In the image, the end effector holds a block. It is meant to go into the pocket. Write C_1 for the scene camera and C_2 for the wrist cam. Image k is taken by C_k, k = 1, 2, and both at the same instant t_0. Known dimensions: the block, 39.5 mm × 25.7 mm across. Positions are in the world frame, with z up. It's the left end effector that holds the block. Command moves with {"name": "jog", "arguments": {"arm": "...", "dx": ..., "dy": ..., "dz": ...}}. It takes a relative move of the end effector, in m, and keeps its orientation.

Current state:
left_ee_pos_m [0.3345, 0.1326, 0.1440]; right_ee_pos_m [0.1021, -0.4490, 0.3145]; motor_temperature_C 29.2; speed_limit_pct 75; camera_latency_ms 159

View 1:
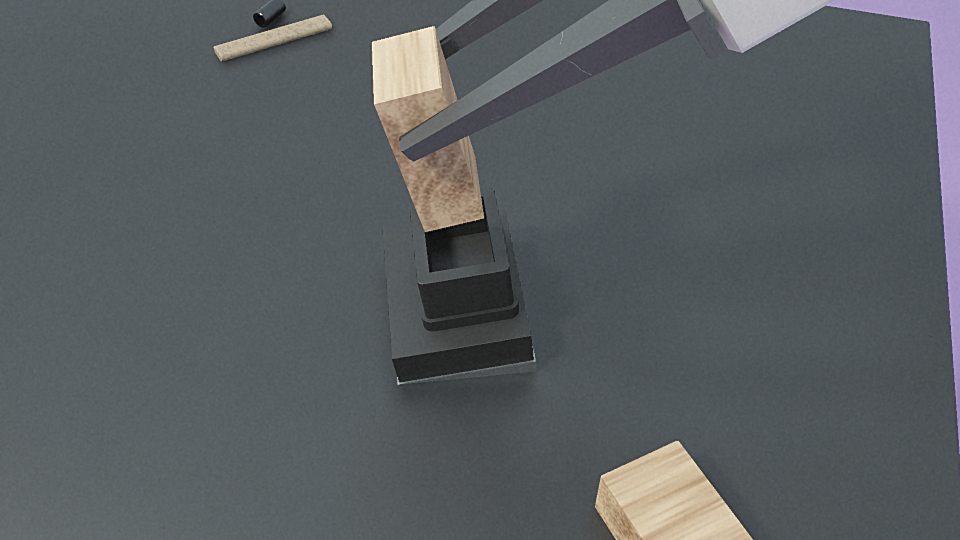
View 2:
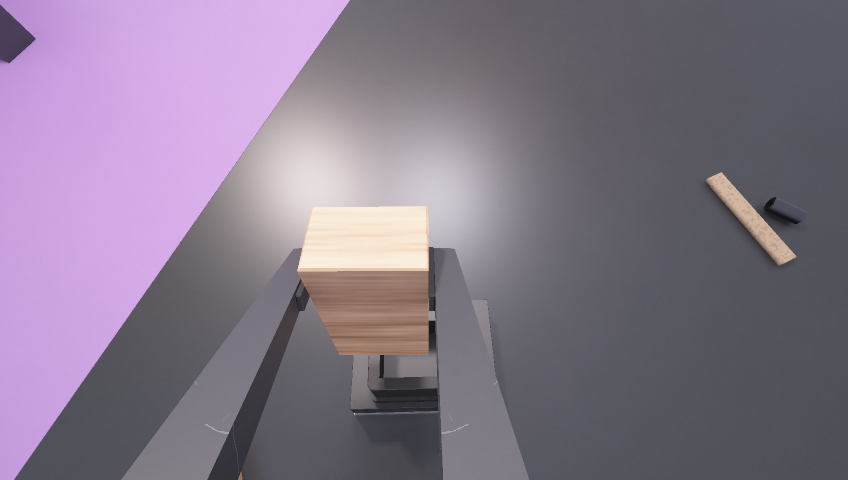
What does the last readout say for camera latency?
159 ms
